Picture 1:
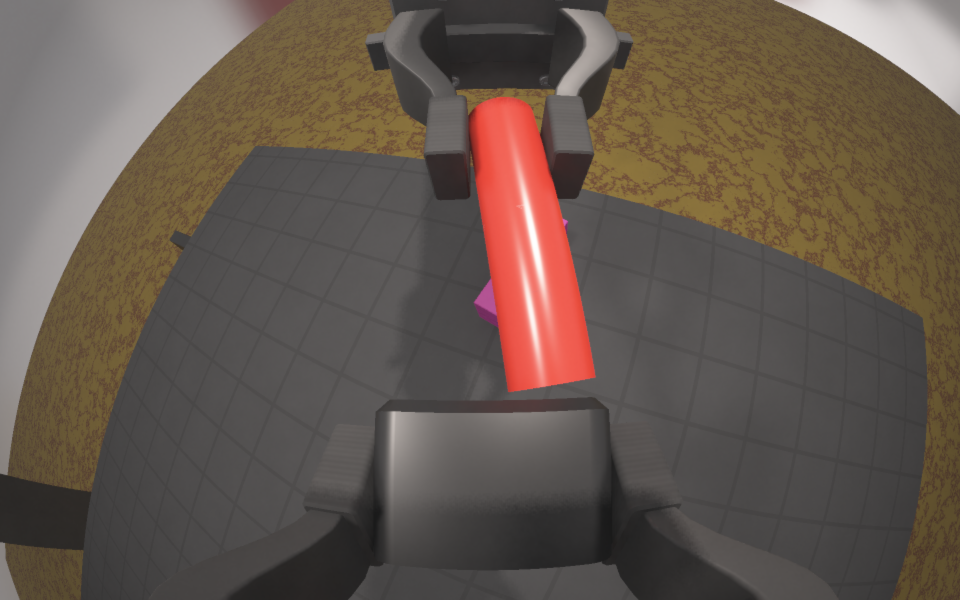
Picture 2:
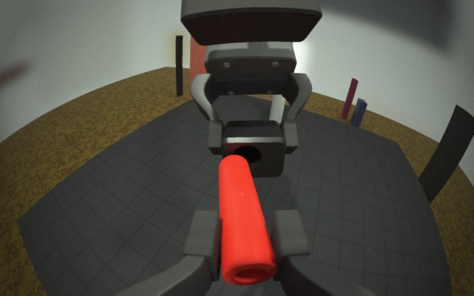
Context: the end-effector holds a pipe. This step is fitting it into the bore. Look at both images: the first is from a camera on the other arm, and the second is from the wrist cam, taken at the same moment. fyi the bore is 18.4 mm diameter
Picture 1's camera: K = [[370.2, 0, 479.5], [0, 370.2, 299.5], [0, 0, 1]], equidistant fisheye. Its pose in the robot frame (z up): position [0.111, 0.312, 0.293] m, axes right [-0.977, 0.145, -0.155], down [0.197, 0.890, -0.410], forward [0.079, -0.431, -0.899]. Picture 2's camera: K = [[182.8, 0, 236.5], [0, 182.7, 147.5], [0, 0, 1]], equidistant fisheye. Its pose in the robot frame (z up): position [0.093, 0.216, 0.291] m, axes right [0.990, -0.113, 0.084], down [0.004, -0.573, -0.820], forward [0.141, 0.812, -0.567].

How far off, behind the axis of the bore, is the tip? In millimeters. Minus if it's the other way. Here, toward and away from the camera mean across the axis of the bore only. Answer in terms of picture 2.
4.8
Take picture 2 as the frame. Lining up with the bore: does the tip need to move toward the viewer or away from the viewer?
toward
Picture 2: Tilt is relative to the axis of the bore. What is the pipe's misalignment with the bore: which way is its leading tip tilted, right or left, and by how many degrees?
Left, 7 degrees
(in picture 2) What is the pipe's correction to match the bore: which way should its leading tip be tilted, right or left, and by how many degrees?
Right, 7 degrees
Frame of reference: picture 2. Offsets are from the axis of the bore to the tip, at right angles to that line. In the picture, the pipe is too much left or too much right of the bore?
Too much left
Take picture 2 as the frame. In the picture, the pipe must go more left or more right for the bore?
More right
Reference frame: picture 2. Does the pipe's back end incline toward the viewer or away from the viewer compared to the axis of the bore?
toward
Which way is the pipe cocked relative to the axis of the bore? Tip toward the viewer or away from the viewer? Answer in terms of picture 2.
away
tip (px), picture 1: (551, 385)
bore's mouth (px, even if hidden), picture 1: (515, 405)
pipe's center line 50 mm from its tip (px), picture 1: (512, 173)
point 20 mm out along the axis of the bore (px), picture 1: (512, 306)
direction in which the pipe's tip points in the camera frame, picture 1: [0.14, 0.96, -0.25]
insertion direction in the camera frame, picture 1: [0.00, 0.93, -0.37]
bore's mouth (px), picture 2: (246, 158)
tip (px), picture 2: (233, 168)
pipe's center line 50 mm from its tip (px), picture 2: (243, 234)
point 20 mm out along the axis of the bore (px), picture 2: (247, 179)
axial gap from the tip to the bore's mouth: 4.4 mm
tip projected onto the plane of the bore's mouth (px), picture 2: (234, 164)
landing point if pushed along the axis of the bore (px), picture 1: (552, 406)
